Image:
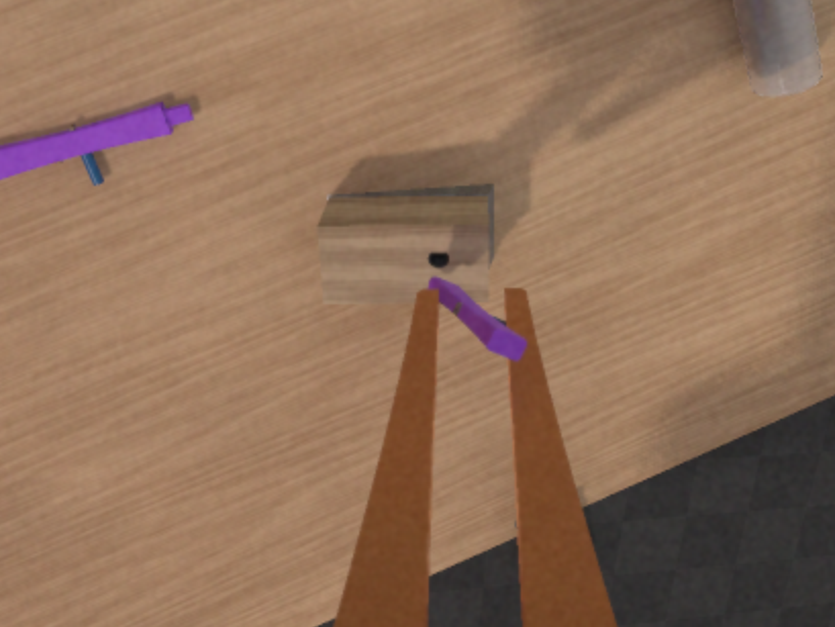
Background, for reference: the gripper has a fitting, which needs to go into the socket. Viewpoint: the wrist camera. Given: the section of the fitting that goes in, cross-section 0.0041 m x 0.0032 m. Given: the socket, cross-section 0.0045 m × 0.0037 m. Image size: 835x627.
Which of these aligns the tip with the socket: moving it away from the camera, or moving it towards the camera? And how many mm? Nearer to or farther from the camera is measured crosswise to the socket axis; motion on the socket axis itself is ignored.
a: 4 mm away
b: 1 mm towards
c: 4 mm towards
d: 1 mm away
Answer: c
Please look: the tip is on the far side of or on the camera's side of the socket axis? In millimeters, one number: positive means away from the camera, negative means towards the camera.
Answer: 4
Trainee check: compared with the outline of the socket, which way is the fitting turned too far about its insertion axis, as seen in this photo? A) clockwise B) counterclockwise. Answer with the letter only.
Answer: A
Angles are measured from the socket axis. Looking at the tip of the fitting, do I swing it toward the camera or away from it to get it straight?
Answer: Toward
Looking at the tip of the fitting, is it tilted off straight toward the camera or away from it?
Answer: Away
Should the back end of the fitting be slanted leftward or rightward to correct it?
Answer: It should be slanted leftward.
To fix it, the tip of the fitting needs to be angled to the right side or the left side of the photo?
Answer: It needs to be angled to the right side.
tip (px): (436,283)
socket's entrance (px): (438,258)
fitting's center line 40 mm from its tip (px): (497,336)
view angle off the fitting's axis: 22°
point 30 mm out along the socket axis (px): (434,321)
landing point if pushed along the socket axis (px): (437,275)
